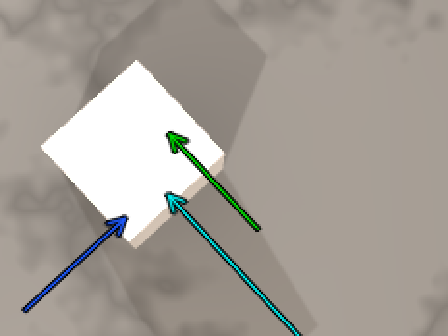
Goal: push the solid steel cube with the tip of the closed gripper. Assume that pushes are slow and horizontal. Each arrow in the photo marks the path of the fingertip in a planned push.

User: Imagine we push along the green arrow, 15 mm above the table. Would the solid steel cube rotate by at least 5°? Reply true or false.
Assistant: true
